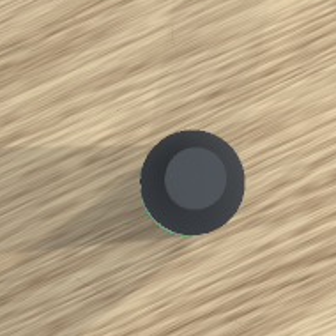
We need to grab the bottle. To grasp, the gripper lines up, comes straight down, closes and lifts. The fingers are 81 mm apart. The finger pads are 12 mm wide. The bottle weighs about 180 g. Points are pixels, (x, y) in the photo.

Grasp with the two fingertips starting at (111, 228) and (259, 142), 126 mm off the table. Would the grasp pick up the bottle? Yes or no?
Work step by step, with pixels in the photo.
Way in: clear.
The fingers overlap it by 23 mm from their tips.
Width at the pads: 27 mm
Once gripped, the pads press on it head-on.
Weight: about 180 g
Center of mass: (189, 185), 0 mm horizontally from the middle of where it's gripped
The pads can hold that.
Answer: Yes
